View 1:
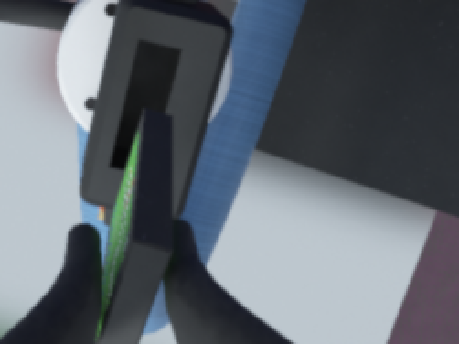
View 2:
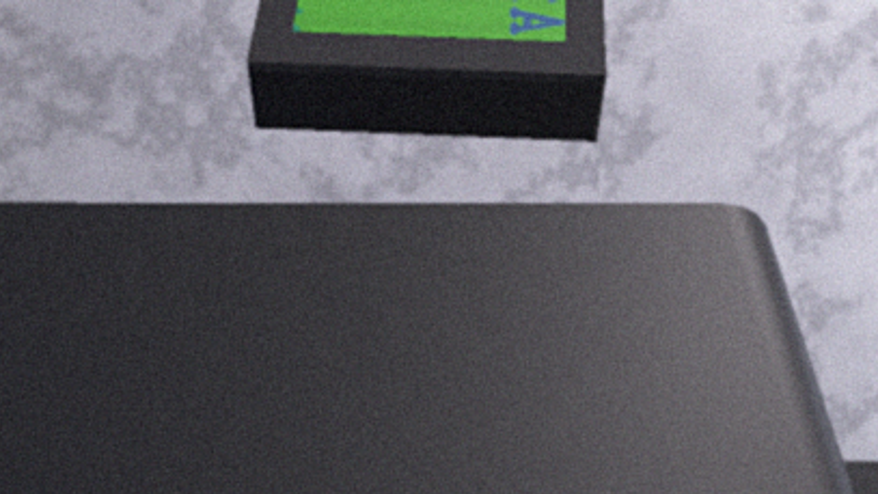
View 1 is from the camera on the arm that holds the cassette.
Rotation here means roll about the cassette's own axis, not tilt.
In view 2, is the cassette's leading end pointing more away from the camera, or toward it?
Toward
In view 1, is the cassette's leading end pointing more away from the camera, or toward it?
Away
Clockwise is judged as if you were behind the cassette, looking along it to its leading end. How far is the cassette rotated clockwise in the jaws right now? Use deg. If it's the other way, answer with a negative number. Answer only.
18.4
